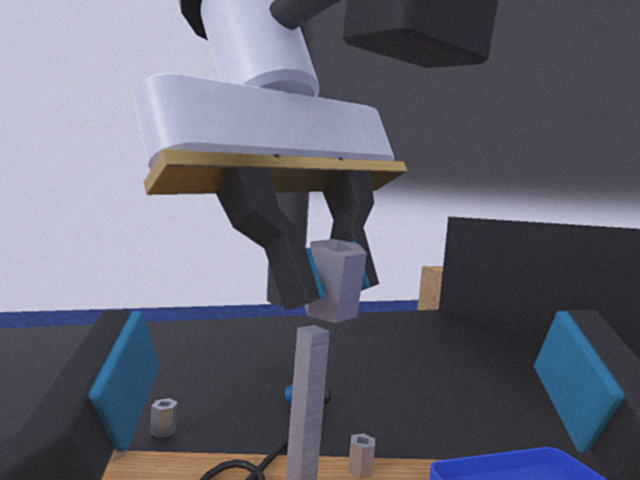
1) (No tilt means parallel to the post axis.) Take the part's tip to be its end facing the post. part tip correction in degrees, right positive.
2

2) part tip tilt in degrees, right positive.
-2

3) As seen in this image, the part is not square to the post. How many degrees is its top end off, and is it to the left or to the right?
2 degrees, to the right

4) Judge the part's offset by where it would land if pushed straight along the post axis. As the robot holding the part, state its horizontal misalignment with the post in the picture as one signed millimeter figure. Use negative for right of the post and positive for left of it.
-5.8 mm

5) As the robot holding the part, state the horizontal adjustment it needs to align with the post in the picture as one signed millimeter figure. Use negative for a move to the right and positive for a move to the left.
+5.8 mm

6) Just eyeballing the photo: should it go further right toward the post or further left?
It should go further left.

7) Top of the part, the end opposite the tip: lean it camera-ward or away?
Away

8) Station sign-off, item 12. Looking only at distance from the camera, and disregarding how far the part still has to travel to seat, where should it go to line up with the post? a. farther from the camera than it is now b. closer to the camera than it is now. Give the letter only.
b

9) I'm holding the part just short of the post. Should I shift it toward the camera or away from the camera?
I should shift it toward the camera.
